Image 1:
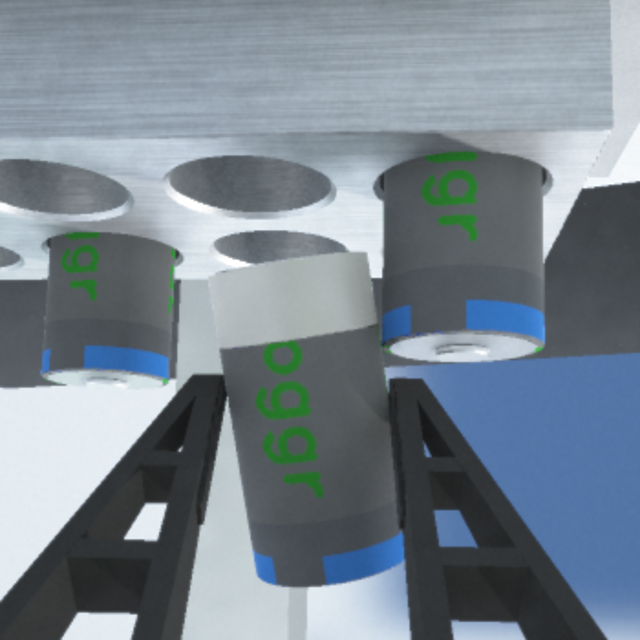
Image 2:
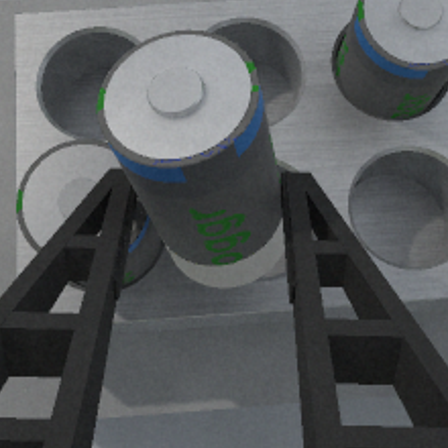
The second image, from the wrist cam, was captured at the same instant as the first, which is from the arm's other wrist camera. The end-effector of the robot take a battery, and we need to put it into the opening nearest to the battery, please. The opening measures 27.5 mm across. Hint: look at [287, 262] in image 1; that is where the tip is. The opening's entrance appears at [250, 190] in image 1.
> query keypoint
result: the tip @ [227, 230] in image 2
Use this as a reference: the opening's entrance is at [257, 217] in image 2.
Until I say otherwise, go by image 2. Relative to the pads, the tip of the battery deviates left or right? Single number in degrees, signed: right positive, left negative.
10.0

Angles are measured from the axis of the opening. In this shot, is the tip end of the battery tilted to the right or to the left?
It's tilted to the right.

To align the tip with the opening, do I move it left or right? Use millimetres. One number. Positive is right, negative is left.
7.0

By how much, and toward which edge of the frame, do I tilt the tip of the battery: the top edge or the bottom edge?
14.3° toward the top edge

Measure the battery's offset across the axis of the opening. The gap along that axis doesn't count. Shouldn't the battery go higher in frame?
Yes

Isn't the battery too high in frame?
No
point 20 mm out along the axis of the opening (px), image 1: [246, 305]
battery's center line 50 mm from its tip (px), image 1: [333, 561]
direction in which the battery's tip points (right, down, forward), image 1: [-0.15, -0.98, -0.10]
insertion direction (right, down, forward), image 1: [0.02, -0.99, 0.15]
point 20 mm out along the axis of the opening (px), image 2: [262, 197]
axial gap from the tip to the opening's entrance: 14.3 mm
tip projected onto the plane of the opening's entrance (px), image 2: [227, 242]
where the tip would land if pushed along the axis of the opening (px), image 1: [289, 178]

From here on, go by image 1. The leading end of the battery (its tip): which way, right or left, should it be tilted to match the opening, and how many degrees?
Right, 10.9°

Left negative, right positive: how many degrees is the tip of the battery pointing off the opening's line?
-10.9°
